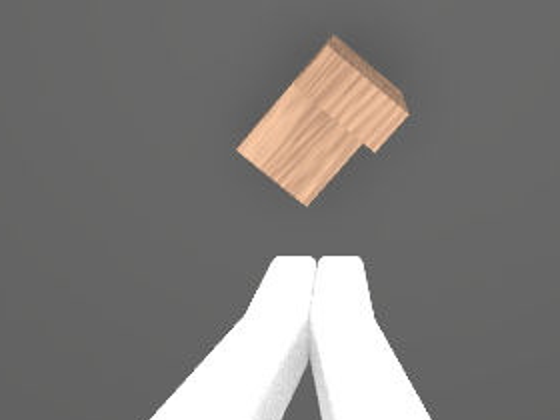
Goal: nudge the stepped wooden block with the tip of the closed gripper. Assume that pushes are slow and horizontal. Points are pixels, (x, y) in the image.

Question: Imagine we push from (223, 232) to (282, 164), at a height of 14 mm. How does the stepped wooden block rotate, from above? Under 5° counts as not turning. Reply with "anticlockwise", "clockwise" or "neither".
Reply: neither
